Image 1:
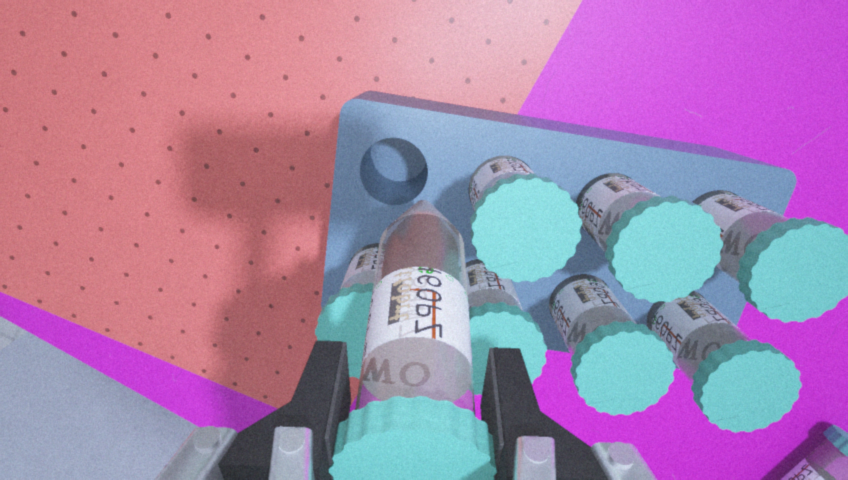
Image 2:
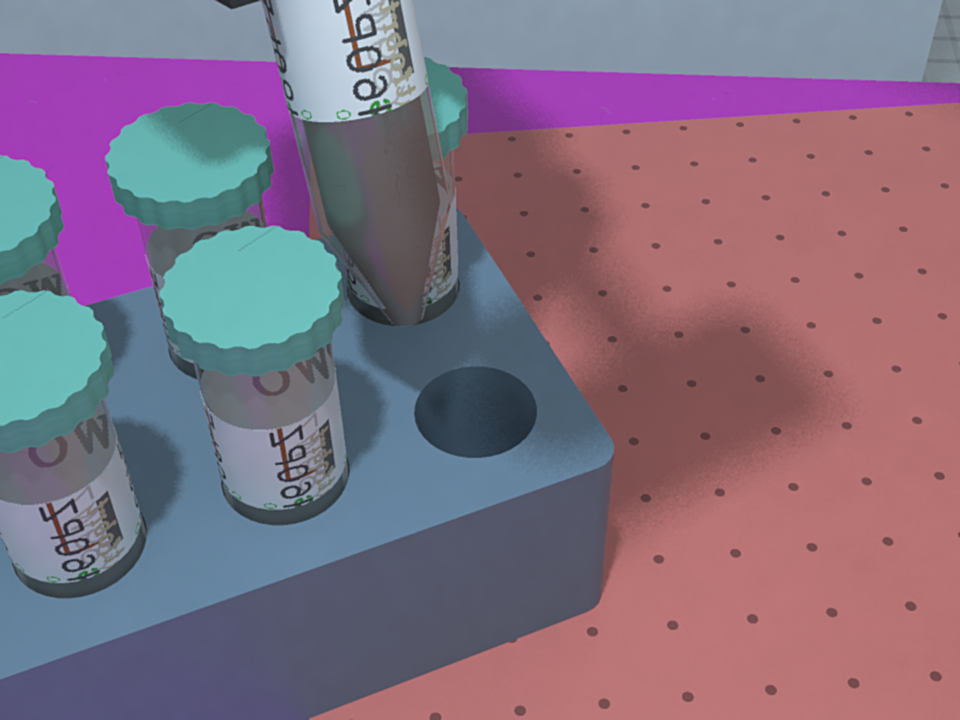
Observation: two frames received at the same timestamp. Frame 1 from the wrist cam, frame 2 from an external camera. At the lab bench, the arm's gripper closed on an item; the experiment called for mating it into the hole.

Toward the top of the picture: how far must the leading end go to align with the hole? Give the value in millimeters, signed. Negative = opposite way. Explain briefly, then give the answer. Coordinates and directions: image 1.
Leading end at [423, 207], hole at [393, 172]
Gap along the axis ≈ 29.4 mm
Pushed straight in, it lands at [423, 188]
Its miss has a component of 15.8 px toward the bottom of the picture
Scale that way ≈ 2.49 px/mm
Offset = 15.8 / 2.49 = 6.3 mm
Answer: 6.3
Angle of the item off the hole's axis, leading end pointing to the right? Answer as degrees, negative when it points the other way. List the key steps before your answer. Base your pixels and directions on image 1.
Leading end at [423, 207]
50 mm back along its center line: [419, 308]
If it were straight, that would be at [421, 260]
The difference has a component of 2.3 px to the left
At about 3.8 px/mm, that's 2.3 / 3.8 = 0.6 mm
Its rear end leans asin(0.6 / 50) = 1° that way, so its leading end points to the right
Answer: 1
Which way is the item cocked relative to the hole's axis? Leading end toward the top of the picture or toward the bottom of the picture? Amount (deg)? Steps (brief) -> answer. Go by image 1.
Leading end at [423, 207]
50 mm back along its center line: [419, 308]
If it were straight, that would be at [421, 260]
The difference has a component of 51.0 px toward the bottom of the picture
At about 3.47 px/mm, that's 51.0 / 3.47 = 14.7 mm
Its rear end leans asin(14.7 / 50) = 17° that way, so its leading end points toward the top of the picture
Answer: Up, 17 degrees
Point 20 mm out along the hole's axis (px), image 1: [390, 183]
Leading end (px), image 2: [407, 318]
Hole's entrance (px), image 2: [475, 410]
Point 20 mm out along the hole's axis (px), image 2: [473, 346]
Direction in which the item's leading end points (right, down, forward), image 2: [0.16, 0.84, 0.51]
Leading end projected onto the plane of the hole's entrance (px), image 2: [414, 414]
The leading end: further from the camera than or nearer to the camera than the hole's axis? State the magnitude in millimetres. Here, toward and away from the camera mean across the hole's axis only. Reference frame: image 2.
Nearer, 0.2 mm
